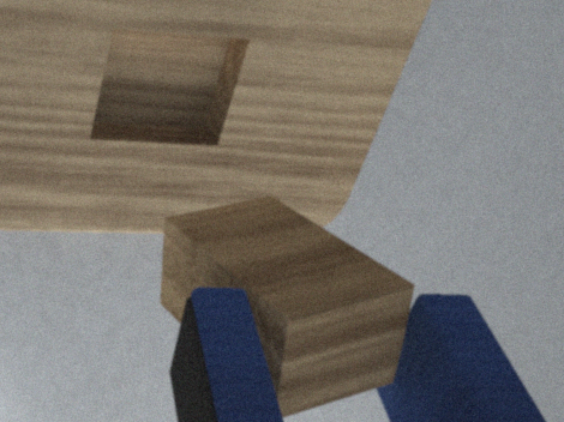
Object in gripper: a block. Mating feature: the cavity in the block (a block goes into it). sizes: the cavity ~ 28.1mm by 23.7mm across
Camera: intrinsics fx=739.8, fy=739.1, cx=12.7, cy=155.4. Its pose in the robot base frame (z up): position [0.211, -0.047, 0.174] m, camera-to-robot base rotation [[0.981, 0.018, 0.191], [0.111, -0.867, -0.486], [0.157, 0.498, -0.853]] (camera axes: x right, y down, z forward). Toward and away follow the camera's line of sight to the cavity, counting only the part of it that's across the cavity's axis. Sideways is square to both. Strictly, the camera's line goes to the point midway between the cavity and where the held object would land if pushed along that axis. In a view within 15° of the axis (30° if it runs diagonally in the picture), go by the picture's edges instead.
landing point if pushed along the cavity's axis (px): (160, 164)
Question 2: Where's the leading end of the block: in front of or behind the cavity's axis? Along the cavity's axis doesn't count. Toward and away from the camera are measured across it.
behind
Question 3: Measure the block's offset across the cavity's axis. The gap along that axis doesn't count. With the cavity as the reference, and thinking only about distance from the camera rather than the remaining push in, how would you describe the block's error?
Further from the camera than the target
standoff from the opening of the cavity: 0.0293 m
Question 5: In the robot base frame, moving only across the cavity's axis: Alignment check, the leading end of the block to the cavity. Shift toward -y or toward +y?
+y
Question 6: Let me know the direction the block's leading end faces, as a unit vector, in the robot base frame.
[-0.17, -0.16, -0.97]
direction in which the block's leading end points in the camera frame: [-0.34, -0.35, 0.87]
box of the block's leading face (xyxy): [159, 195, 269, 302]
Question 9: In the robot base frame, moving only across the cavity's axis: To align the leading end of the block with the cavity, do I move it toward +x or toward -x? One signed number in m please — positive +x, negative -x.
-0.0021
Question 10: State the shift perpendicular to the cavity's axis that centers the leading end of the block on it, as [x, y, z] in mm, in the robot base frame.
[-2.1, 17.1, 0.0]
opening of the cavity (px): (168, 90)
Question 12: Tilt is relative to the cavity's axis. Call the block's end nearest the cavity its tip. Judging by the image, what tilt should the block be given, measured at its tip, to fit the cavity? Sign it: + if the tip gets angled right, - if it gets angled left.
14°
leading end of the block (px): (214, 248)
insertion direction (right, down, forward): [-0.16, -0.50, 0.85]
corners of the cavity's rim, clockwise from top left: (113, 28), (250, 39), (217, 145), (89, 139)
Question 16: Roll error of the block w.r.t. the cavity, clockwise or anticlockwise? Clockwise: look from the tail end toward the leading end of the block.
anticlockwise
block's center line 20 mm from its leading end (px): (289, 308)
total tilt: 14 deg
